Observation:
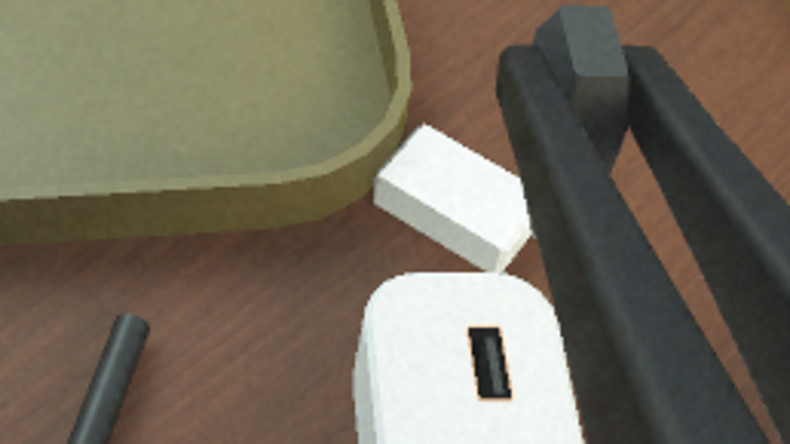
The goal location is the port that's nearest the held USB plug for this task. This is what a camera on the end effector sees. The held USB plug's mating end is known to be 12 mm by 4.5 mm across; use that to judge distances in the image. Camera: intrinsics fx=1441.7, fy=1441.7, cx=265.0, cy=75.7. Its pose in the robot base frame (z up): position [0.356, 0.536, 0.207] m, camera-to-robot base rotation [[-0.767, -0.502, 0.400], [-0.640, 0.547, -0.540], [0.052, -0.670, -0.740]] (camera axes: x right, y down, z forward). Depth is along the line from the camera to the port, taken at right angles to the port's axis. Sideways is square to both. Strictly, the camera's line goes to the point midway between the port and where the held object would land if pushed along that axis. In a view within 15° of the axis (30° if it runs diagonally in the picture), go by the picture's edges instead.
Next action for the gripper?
It's lined up and straight, so guide it straight in.

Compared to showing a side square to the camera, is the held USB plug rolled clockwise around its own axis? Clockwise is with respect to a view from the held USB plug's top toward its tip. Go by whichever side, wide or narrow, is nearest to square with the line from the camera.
no

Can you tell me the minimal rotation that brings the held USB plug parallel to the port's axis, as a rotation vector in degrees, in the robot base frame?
[0, 0, 0]

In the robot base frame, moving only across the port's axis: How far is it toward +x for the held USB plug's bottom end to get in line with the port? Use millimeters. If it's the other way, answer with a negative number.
0

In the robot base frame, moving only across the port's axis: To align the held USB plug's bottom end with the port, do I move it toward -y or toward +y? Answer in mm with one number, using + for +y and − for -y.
0
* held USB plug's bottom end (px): [541, 201]
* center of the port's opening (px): [489, 362]
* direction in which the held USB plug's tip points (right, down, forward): [-0.05, 0.67, 0.74]
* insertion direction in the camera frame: [-0.05, 0.67, 0.74]
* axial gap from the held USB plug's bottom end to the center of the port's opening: 40 mm
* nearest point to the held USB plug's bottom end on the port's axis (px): [540, 201]
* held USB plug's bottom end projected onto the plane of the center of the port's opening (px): [489, 362]
